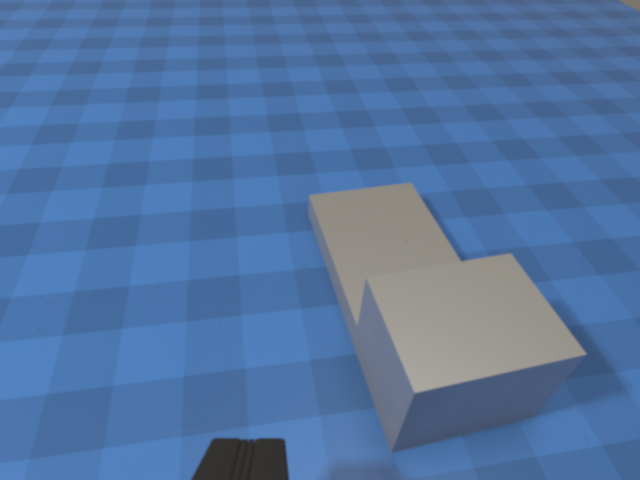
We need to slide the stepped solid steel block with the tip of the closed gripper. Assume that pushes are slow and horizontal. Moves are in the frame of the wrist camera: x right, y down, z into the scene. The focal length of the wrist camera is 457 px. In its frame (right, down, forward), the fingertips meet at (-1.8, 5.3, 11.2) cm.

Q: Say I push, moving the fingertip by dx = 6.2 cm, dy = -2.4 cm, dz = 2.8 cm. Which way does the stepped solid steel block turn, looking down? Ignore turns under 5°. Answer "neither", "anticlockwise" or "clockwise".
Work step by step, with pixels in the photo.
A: The push goes from (248, 458) to (463, 336).
In the photo, it goes mostly right.
The center of mass is at (423, 306). Projected to the push's height, it's at (434, 272).
The push's line passes below the center of mass.
Pushing right, below the center of mass, turns it counterclockwise.
Answer: anticlockwise
